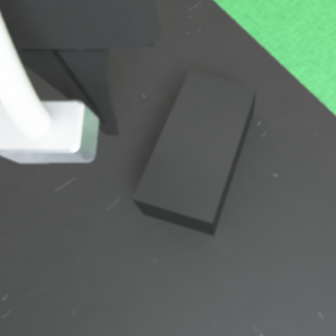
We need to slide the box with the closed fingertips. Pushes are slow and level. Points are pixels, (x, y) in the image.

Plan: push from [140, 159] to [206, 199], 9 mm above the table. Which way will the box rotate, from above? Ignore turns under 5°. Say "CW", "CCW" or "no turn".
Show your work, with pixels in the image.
In the image, it goes mostly right.
The center of mass is at [201, 150]. Projected to the push's height, it's at [201, 156].
The push's line passes below the center of mass.
Pushing right, below the center of mass, turns it counterclockwise.
Answer: CCW
